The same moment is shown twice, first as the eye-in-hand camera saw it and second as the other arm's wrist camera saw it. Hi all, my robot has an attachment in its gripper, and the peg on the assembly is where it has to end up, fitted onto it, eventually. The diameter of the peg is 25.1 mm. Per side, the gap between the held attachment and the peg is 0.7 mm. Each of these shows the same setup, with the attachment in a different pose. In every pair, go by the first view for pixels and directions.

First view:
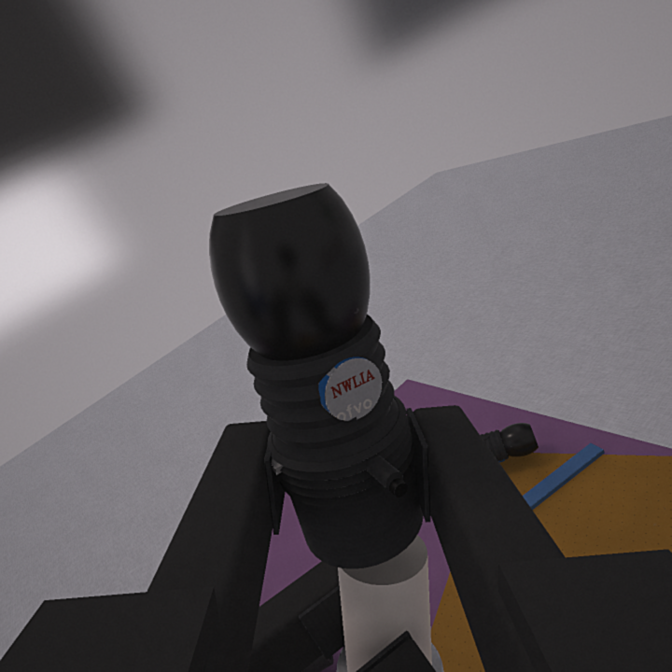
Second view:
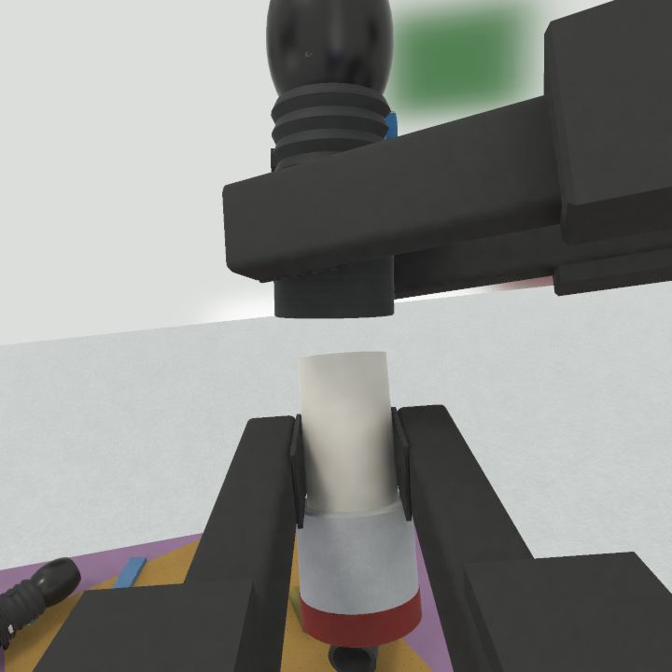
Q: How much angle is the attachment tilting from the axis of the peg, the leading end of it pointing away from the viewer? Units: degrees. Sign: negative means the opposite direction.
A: 8
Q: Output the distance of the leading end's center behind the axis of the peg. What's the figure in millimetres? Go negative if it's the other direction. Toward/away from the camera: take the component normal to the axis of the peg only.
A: -1
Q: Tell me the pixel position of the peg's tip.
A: (381,551)

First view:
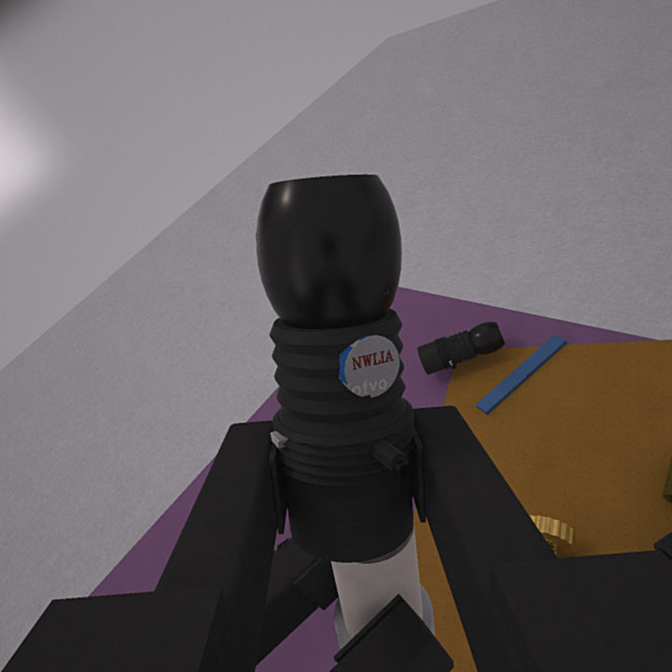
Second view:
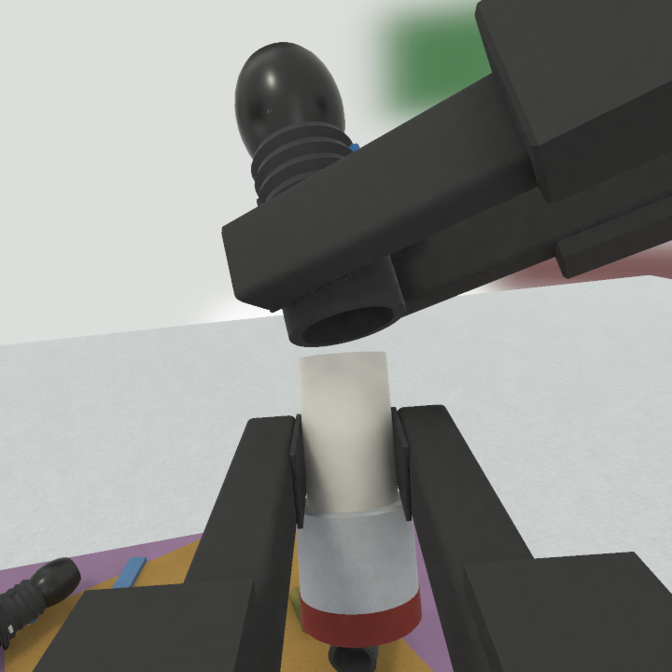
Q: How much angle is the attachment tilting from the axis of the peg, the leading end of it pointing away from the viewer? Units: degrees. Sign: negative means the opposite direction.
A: -13
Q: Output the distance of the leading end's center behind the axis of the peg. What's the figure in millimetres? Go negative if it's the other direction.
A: -4
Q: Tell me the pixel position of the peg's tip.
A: (368,524)

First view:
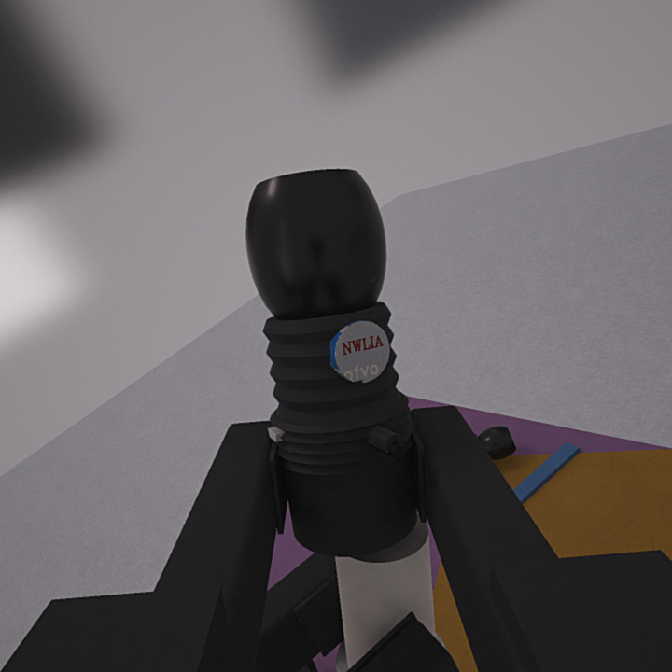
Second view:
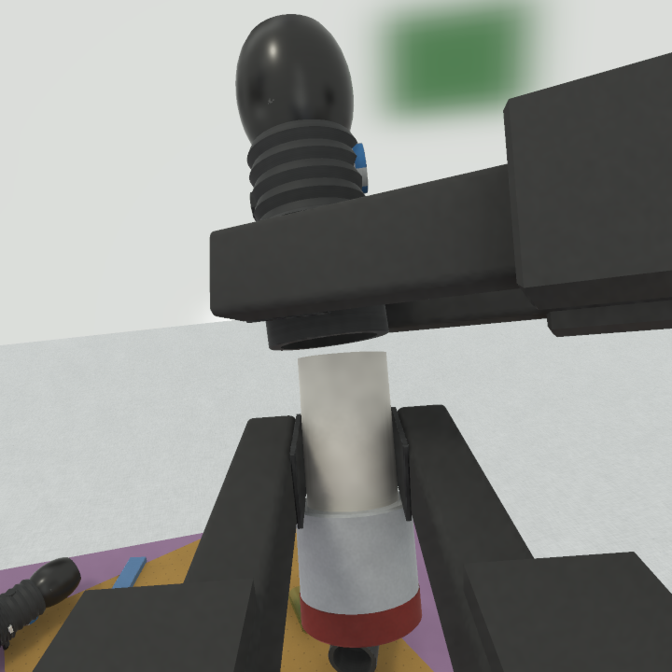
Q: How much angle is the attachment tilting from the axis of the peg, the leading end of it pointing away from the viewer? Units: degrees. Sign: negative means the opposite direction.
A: -3
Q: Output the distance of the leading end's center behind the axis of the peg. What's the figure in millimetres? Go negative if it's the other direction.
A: 0
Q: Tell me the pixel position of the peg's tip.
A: (380,531)

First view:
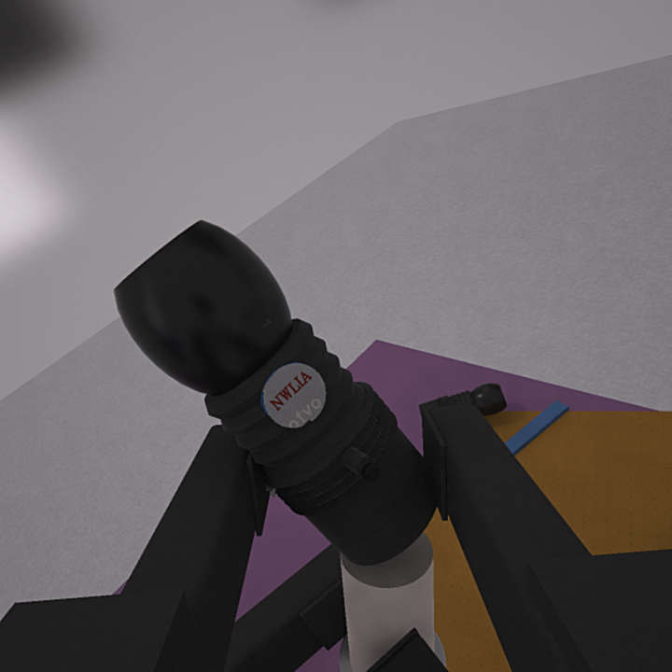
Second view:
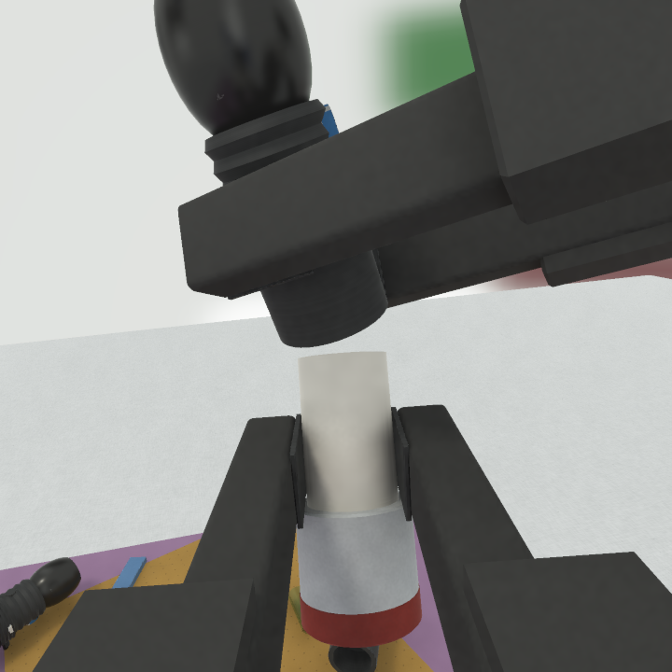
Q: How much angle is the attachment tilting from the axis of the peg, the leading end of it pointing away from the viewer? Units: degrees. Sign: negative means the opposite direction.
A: 3
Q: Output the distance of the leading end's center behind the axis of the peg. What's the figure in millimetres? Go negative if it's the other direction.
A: 3
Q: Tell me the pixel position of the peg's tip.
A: (386,549)
